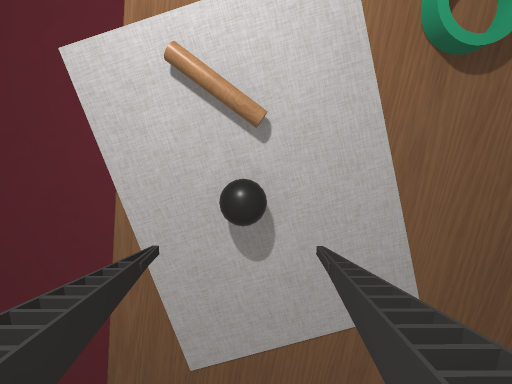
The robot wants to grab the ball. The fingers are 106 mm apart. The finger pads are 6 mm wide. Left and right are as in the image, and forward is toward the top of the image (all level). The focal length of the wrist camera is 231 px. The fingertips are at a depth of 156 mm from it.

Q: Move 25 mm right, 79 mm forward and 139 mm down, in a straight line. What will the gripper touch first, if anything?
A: Nothing
